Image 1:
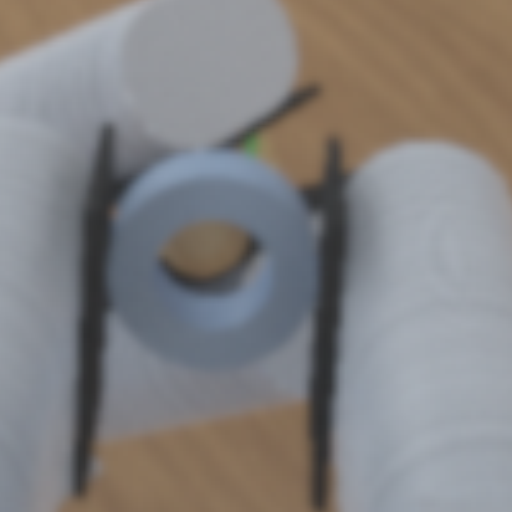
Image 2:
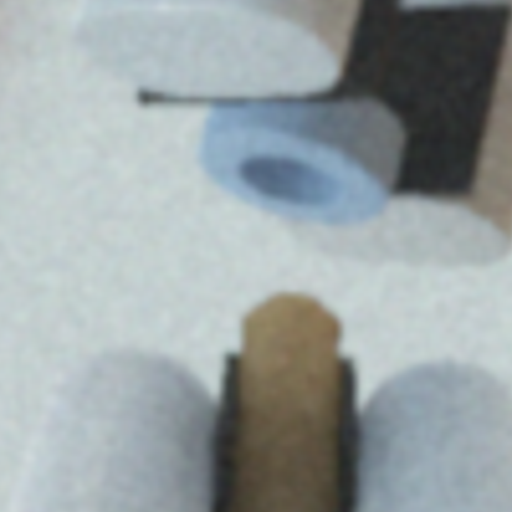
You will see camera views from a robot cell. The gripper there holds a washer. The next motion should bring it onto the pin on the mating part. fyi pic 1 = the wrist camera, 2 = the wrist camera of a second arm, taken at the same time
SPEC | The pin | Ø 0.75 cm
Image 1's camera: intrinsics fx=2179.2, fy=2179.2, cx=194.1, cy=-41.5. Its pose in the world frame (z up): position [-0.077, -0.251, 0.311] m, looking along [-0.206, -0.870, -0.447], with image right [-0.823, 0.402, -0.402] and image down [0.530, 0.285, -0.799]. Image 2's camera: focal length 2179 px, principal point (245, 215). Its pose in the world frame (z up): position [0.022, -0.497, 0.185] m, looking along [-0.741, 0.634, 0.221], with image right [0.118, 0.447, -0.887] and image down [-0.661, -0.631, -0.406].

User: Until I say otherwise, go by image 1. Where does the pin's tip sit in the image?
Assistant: (201, 233)
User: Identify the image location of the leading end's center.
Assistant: (212, 244)
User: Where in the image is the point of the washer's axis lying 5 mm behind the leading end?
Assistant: (213, 271)
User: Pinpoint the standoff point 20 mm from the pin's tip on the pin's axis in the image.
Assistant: (197, 281)
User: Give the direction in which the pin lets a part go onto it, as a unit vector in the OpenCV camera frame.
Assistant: [0.02, -0.04, 1.00]
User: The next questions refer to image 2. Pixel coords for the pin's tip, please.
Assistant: (292, 302)
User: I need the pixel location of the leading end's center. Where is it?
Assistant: (291, 181)
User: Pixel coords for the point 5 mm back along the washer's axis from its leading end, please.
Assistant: (307, 124)
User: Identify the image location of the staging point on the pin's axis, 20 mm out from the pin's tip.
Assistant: (301, 73)
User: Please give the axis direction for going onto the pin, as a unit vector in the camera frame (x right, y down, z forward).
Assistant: [-0.05, 0.88, -0.46]
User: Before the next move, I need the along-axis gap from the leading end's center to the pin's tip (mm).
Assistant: 11 mm
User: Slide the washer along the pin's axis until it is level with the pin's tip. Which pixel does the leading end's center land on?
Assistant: (285, 310)
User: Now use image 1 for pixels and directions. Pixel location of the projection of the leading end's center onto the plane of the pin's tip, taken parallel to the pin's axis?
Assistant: (214, 221)
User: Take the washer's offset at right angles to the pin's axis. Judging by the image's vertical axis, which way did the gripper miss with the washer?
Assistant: Up
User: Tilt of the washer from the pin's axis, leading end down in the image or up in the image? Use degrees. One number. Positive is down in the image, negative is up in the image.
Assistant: -13
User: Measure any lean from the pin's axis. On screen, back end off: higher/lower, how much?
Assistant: Lower, 13°
